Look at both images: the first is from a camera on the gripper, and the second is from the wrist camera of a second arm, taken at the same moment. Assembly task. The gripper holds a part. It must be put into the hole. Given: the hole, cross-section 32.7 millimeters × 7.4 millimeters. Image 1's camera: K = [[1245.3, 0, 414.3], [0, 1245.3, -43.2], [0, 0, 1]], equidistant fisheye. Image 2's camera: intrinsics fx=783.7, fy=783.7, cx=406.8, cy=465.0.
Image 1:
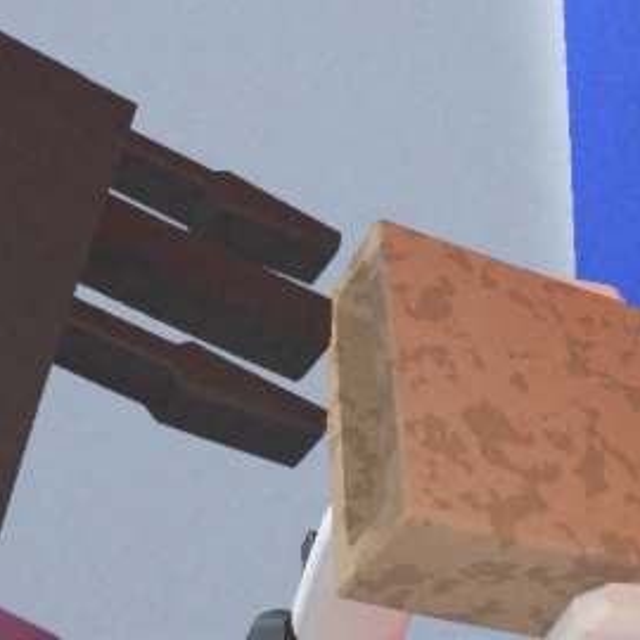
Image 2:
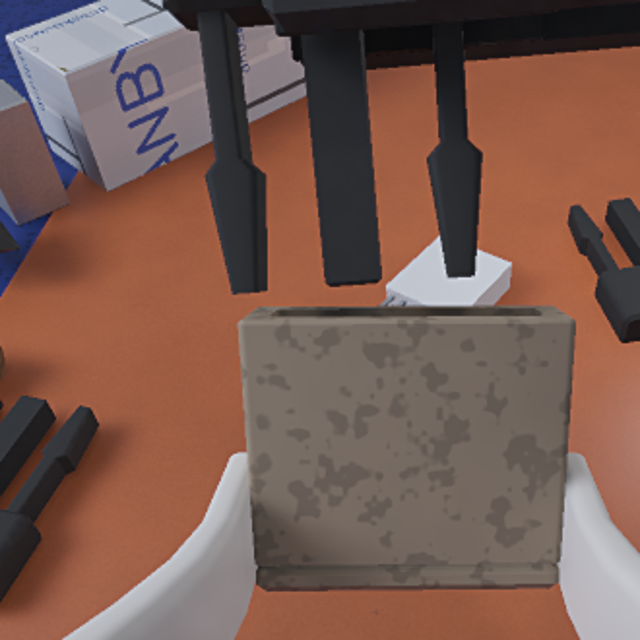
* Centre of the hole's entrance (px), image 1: (357, 392)
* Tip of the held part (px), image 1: (318, 342)
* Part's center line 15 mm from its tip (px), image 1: (179, 278)
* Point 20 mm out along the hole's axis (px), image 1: (155, 326)
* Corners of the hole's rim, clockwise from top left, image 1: (366, 254), (387, 504), (347, 552), (334, 303)
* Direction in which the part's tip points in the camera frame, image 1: [0.85, 0.47, 0.23]
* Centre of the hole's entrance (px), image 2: (406, 312)
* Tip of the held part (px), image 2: (355, 284)
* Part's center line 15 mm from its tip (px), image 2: (343, 151)
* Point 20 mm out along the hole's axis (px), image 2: (406, 135)
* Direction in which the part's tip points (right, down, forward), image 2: [0.07, 0.97, 0.25]
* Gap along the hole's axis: 3.4 mm
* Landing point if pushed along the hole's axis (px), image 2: (355, 313)
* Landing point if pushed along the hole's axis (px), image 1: (350, 353)
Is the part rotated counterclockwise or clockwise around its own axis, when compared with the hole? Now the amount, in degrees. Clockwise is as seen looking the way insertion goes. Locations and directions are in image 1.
2° clockwise
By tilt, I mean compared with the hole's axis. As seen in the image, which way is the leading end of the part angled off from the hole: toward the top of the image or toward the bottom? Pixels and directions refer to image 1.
bottom
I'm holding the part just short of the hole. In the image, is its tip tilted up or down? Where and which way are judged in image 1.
Down
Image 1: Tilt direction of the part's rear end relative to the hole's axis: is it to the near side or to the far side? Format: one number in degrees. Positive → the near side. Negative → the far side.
0
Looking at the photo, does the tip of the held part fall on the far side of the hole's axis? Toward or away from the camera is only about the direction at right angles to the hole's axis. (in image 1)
Yes
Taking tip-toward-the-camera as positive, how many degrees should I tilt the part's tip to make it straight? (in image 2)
-4 degrees
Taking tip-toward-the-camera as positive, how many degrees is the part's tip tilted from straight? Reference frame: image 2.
4 degrees
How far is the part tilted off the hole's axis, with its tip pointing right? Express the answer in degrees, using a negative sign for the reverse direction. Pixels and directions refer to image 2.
4
